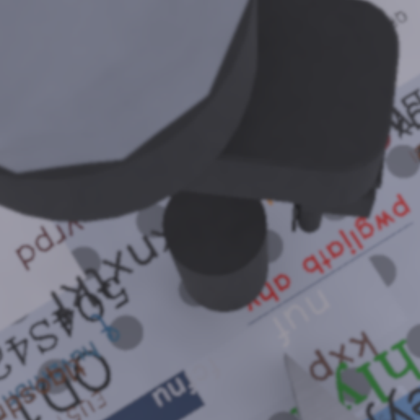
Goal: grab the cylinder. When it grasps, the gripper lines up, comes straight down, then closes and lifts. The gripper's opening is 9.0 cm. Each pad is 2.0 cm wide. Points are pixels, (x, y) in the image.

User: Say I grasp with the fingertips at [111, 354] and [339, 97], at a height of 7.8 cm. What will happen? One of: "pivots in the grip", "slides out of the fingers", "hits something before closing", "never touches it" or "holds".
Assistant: never touches it
